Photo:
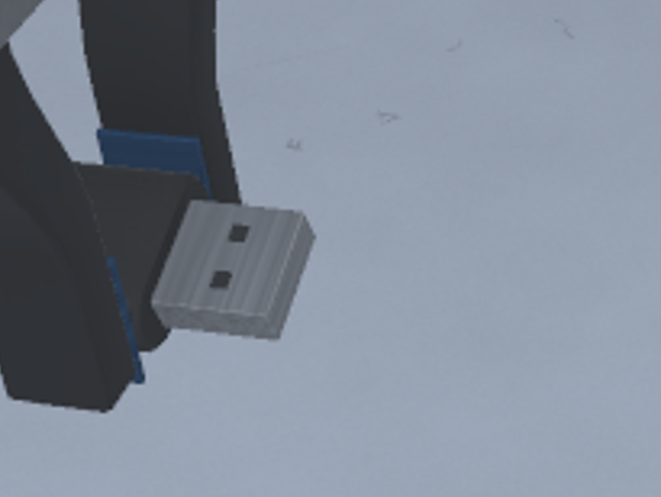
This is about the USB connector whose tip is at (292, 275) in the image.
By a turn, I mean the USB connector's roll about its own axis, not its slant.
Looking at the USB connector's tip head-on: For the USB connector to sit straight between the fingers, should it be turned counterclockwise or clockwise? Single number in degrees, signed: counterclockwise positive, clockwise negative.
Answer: -19

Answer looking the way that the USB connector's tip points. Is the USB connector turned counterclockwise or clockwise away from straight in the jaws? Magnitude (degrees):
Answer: 19° clockwise

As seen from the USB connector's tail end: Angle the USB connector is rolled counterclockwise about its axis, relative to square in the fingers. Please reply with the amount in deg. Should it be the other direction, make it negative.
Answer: -19

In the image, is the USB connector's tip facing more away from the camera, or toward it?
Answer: toward

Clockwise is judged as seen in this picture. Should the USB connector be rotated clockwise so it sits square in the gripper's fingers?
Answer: yes
